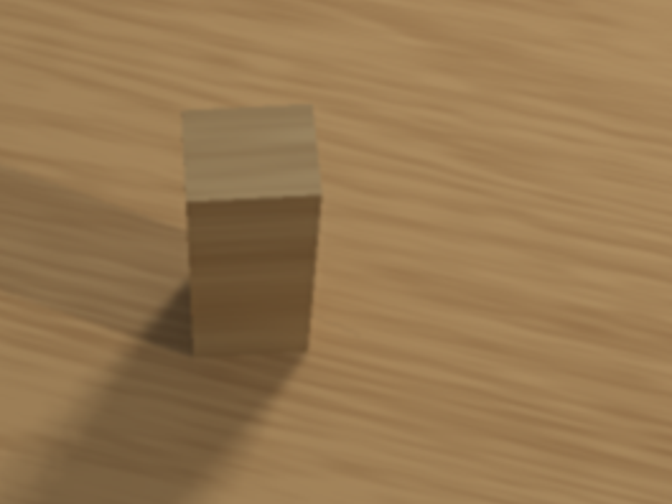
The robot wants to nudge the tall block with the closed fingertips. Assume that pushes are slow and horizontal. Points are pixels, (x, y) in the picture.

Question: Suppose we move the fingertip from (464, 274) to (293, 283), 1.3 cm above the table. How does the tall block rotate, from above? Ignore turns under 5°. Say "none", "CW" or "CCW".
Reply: none
